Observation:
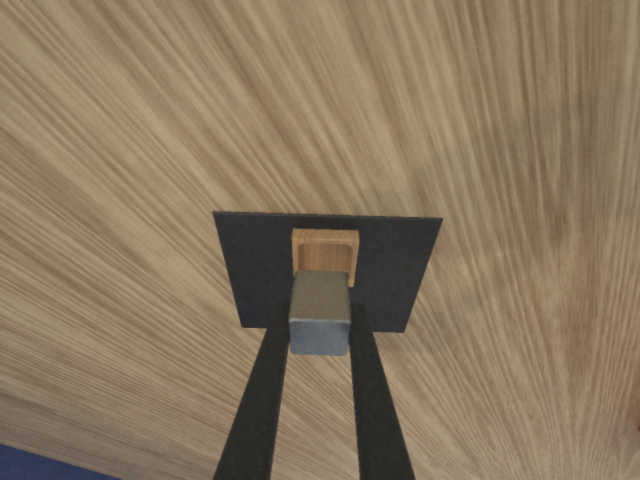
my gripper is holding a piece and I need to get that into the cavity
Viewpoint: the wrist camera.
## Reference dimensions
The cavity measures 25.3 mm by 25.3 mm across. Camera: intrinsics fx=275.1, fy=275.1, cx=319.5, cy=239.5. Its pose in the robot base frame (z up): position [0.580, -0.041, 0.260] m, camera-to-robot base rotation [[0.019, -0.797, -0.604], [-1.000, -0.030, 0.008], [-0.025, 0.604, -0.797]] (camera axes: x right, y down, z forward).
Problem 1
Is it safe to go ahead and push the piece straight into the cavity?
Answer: Not yet. Move the piece 1.4 mm right. Then push it straight in.

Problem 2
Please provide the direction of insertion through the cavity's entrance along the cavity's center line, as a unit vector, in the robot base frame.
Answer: [0.00, 0.00, -1.00]

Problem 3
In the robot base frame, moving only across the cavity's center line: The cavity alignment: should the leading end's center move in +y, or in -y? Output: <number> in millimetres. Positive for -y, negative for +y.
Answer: 1.4

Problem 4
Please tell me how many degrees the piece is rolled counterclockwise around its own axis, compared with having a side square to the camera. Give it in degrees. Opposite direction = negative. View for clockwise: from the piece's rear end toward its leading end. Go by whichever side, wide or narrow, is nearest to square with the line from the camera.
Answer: 0

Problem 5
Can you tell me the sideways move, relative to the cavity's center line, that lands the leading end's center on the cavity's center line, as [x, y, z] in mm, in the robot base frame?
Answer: [0.3, -1.4, 0.0]

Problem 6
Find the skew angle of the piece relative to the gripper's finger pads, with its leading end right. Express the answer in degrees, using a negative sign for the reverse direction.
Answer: 0
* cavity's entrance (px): (324, 264)
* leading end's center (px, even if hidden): (320, 288)
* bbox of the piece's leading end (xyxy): [296, 269, 346, 304]
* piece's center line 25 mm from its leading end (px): (319, 339)
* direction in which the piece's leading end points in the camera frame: [0.02, -0.60, 0.80]
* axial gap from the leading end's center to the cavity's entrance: 14.7 mm
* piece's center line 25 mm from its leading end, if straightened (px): (319, 339)
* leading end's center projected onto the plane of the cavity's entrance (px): (321, 265)
